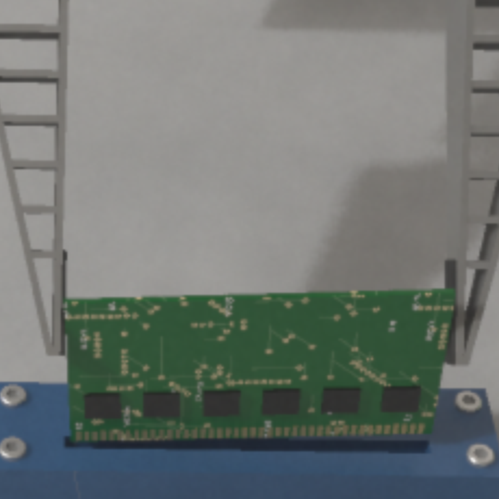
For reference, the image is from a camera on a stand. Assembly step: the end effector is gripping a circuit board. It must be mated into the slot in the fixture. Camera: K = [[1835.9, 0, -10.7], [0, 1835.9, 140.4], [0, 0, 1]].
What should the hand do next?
Tilt the circuit board's back end 3° right and 2° farther from the camera, pivoting on its bottom. Then slide it straight in.

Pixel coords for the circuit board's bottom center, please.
(249, 435)

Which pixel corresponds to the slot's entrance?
(246, 444)

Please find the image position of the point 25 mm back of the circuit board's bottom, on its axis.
(254, 368)

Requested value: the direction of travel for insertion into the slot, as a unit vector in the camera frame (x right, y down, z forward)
[0.00, 0.75, 0.66]

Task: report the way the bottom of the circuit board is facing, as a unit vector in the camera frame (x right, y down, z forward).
[0.06, 0.73, 0.68]

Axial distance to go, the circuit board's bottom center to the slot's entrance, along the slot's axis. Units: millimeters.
4 mm

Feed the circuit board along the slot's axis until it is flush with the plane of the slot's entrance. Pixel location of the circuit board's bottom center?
(248, 445)

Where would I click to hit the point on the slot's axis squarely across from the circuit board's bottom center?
(248, 434)
